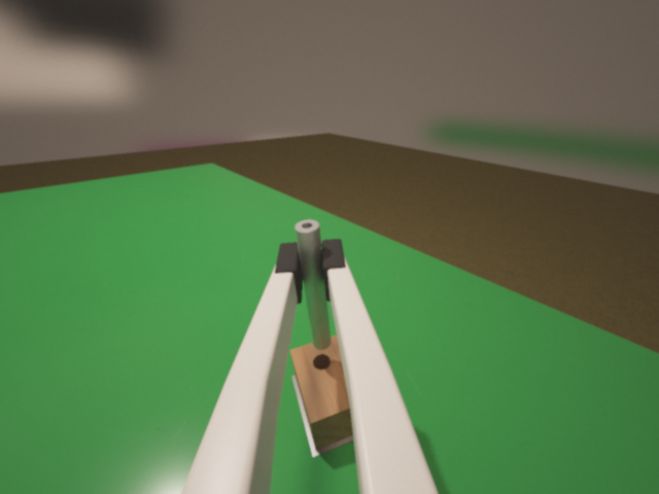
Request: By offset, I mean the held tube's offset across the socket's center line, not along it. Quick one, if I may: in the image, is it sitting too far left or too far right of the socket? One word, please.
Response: right
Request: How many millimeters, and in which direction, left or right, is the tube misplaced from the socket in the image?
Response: 1.7 mm, right
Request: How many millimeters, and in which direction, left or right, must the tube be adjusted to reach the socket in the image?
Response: 1.7 mm, left
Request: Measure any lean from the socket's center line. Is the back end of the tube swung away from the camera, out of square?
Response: No
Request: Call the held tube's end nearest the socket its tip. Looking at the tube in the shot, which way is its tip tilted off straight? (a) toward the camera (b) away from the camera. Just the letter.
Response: b
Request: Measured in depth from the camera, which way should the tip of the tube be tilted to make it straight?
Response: Toward the camera
